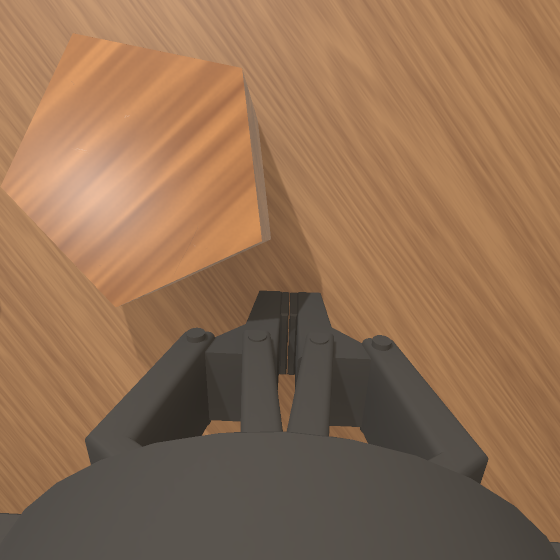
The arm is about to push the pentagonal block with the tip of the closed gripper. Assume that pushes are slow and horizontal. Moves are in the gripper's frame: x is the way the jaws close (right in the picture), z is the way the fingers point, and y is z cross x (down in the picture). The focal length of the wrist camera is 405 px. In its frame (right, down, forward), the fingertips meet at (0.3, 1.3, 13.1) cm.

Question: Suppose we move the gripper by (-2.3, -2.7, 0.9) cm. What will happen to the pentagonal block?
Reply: It slides along with almost no turn.

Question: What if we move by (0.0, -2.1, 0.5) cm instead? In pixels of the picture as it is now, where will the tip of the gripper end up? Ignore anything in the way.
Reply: (291, 255)
